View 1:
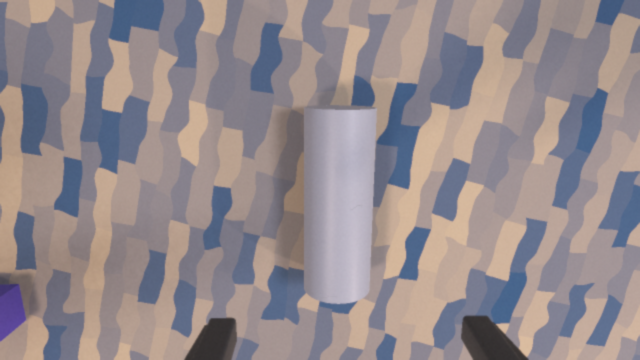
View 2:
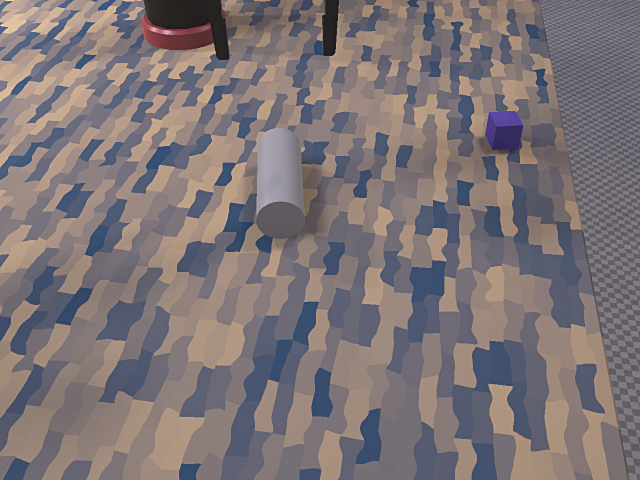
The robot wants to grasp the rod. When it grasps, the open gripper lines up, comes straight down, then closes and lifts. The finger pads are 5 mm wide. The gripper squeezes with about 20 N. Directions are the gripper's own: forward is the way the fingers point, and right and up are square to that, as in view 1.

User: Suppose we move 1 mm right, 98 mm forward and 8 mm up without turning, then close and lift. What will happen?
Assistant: It's held firmly, and lifts cleanly.

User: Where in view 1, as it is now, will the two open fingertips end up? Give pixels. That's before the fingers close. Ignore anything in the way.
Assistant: (273, 202) and (398, 201)

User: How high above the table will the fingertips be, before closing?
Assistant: 18 mm
